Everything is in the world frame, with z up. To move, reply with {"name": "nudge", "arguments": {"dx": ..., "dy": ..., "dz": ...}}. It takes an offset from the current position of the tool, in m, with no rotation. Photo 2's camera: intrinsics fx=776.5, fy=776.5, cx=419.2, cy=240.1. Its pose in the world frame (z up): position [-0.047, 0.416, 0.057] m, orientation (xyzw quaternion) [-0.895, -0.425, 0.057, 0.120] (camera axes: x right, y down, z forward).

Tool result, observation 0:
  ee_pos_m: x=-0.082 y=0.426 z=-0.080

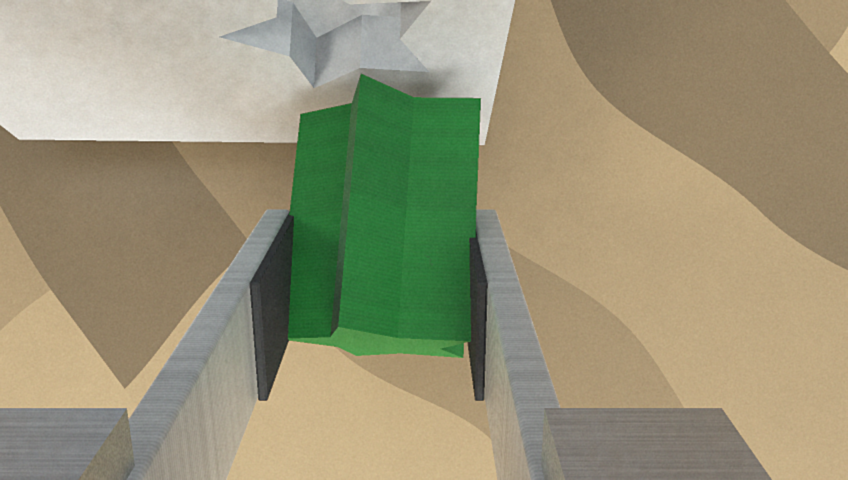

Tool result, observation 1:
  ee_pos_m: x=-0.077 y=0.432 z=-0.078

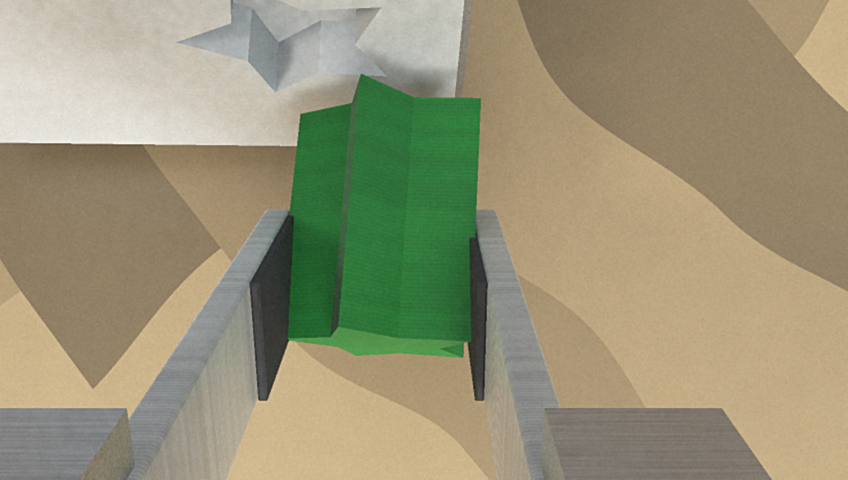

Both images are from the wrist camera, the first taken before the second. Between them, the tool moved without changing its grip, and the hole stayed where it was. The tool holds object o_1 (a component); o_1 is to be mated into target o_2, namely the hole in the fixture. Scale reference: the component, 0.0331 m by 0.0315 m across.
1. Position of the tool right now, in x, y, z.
x=-0.077 y=0.432 z=-0.078
